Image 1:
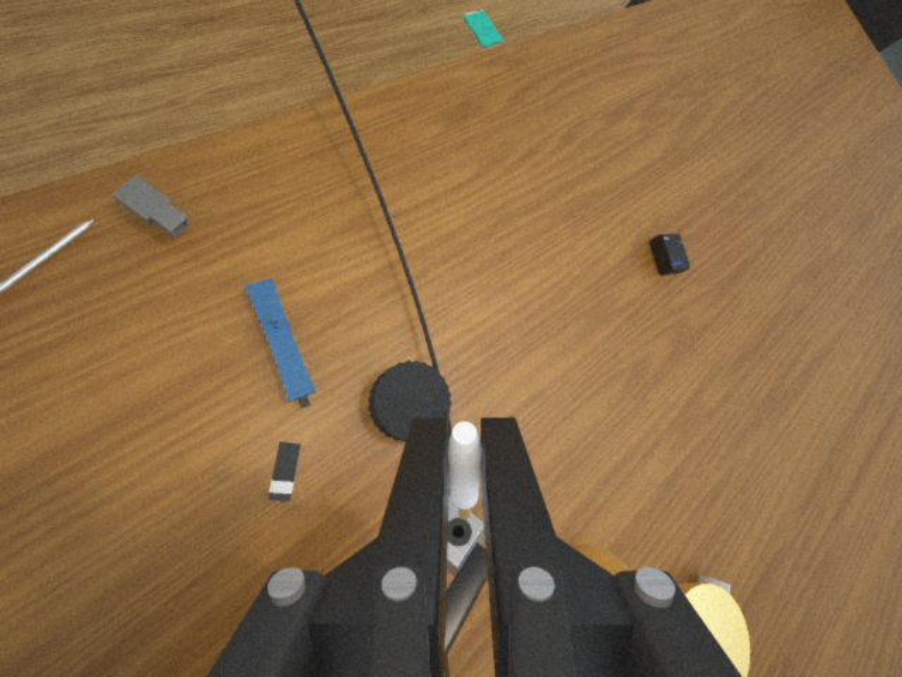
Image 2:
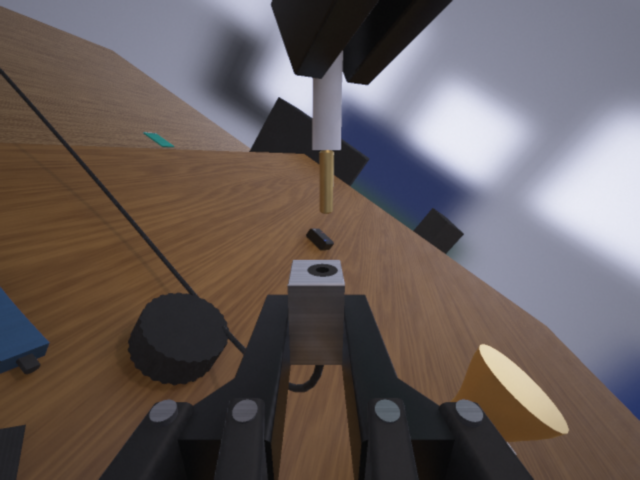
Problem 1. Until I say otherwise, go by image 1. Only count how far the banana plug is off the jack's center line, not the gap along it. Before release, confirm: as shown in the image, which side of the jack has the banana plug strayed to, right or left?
Right
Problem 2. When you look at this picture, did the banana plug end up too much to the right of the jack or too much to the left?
right
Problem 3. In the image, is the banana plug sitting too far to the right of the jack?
Yes
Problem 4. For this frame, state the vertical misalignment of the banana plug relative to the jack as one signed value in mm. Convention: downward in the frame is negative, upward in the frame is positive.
+1.4 mm
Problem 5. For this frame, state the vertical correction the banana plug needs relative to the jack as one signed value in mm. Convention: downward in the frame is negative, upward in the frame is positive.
-1.4 mm
